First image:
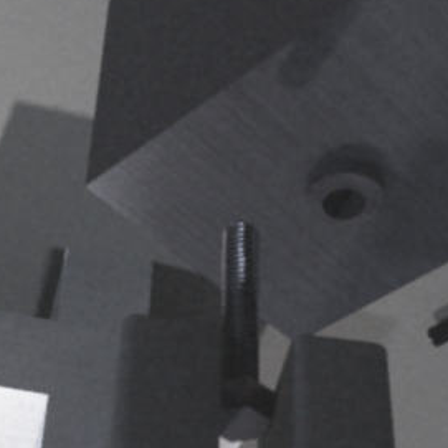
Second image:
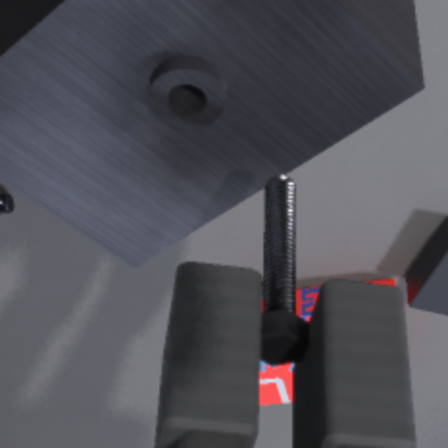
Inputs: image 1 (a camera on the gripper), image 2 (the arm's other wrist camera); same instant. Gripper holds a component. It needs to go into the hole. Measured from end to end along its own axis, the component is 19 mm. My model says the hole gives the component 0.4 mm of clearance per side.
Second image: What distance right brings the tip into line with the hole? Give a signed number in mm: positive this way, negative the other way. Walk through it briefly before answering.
Tip at (280, 185), hole at (187, 99)
Gap along the axis ≈ 7.4 mm
Pushed straight in, it lands at (280, 131)
Its miss has a component of 95.1 px right
Scale that way ≈ 10.3 px/mm
Offset = 95.1 / 10.3 = 9.2 mm
Answer: -9.2

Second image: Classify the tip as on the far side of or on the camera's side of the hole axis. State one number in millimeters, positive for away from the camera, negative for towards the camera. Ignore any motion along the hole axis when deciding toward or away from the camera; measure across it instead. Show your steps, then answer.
The second image: tip at (280, 185), hole at (187, 99)
The first image: tip at (241, 232), hole at (344, 204)
Let g be the gap along the axis, d the offset away from the second image's camera, and s the offset to the right in the second image
s ≈ 9.2 mm
In the second image it looks 6.9 mm out along the axis: 0.66 g + 0.75 d - 0.05 s = 6.9
In the first image it looks 1.6 mm out along the axis: 0.7 g - 0.7 d - 0.13 s = 1.6
Solving: g = 7.3 mm, d = 3.4 mm
Answer: 3.4

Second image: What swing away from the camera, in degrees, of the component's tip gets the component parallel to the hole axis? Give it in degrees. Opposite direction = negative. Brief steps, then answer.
If it were straight, the component would be seen about 46° from end-on
It's seen about 46° from end-on
Its tail end leans 46 - 46 = 0°
Answer: 0

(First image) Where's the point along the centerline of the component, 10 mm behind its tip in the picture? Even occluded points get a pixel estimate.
(240, 327)

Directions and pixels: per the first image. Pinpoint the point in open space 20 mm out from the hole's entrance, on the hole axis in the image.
(355, 387)

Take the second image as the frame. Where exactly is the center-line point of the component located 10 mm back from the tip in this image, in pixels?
(279, 267)

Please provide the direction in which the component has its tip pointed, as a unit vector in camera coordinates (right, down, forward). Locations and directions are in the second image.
[0.01, -0.79, 0.61]

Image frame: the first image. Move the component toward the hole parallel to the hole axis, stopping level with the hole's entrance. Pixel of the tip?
(242, 169)

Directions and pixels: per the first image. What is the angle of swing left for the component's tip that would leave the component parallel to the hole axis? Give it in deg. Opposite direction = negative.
0

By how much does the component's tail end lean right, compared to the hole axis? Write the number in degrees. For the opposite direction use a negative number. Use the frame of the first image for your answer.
0
